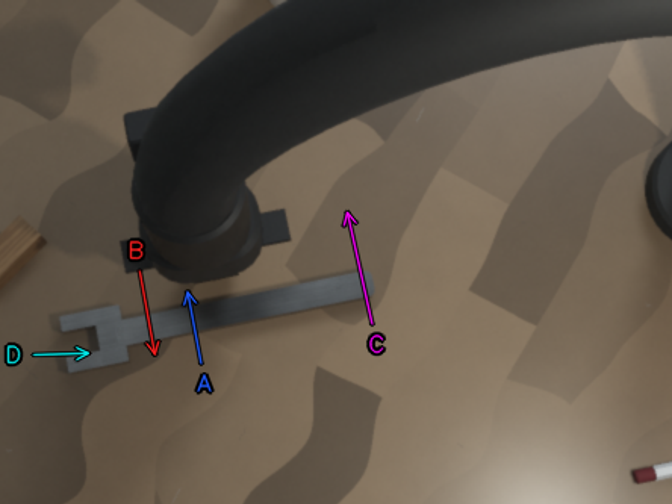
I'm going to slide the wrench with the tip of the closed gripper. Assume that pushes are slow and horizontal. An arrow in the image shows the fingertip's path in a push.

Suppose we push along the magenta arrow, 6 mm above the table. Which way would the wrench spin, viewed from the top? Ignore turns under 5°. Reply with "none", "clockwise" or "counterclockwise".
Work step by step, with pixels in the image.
The push goes from (372, 324) to (347, 212).
In the image, it goes mostly up.
The center of mass is at (205, 317).
The push's line passes right of the center of mass.
Pushing up, right of the center of mass, turns it counterclockwise.
Answer: counterclockwise
